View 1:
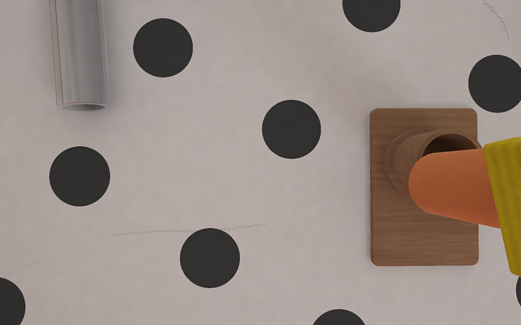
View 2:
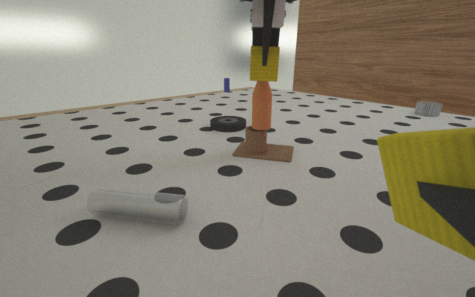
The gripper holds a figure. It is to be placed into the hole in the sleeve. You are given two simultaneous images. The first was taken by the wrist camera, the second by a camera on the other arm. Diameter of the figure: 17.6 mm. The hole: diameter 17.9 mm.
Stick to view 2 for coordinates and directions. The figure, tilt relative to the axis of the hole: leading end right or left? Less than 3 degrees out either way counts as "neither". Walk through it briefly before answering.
Leading end at x=261, y=127
30 mm back along its center line: x=262, y=94
If it were straight, that would be at x=262, y=94
The difference has a component of 0.1 px left
At about 1.14 px/mm, that's 0.1 / 1.14 = 0.1 mm
Its tail end leans asin(0.1 / 30) = 0° that way
Answer: neither
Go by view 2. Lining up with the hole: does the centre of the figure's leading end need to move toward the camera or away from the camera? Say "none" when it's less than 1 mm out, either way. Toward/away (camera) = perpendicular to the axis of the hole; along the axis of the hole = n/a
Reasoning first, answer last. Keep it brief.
View 2: leading end at x=261, y=127, hole at x=256, y=128
View 1: leading end at x=437, y=183, hole at x=451, y=163
Let g be the gap along the axis, d the offset away from view 2's camera, and s the offset to the right in view 2
s ≈ 4.5 mm
In view 2 it looks 0.9 mm out along the axis: 0.96 g + 0.29 d = 0.9
In view 1 it looks -3.7 mm out along the axis: 0.48 g + 0.87 d + 0.14 s = -3.7
Solving: g = 2.9 mm, d = -6.6 mm
Answer: Away
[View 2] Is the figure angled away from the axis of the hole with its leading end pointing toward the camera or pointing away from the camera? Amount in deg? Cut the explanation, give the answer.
2 degrees toward
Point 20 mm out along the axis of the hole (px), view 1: x=496, y=162
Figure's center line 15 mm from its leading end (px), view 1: x=470, y=185
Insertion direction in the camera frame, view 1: [-0.02, 0.02, 1.00]
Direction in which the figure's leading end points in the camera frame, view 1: [-0.06, 0.02, 1.00]
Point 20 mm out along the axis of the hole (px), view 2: x=256, y=107
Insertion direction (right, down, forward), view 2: [-0.01, 0.93, 0.36]
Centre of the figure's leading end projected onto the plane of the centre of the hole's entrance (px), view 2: x=261, y=130
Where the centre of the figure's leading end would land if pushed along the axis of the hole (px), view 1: x=432, y=183
